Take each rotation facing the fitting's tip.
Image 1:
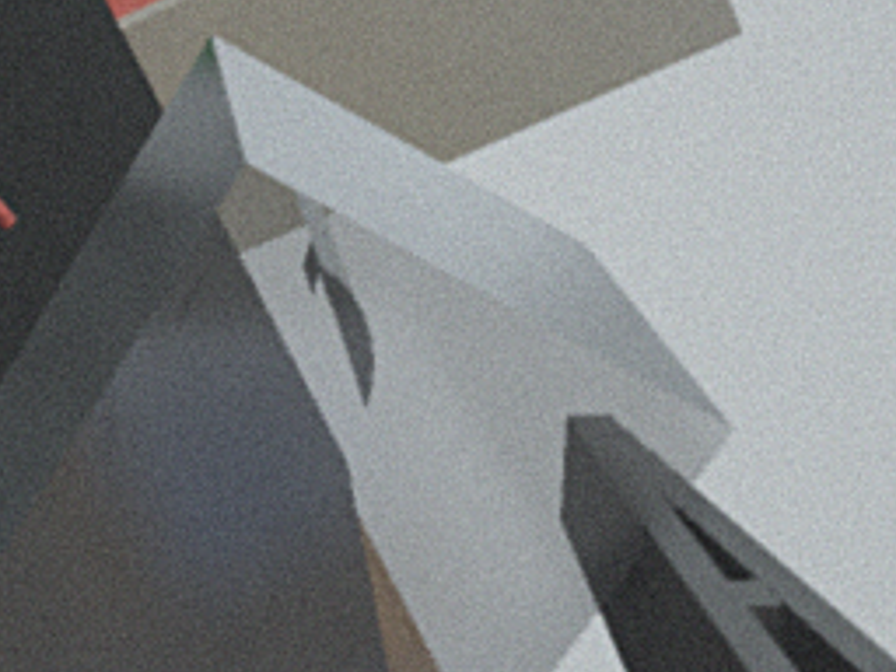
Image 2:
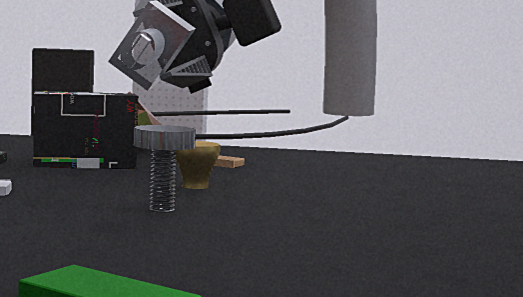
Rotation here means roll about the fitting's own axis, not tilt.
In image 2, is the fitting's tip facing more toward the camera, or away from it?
Toward
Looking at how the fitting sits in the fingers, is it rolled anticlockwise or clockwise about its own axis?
Anticlockwise
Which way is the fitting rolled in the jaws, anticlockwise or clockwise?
Anticlockwise
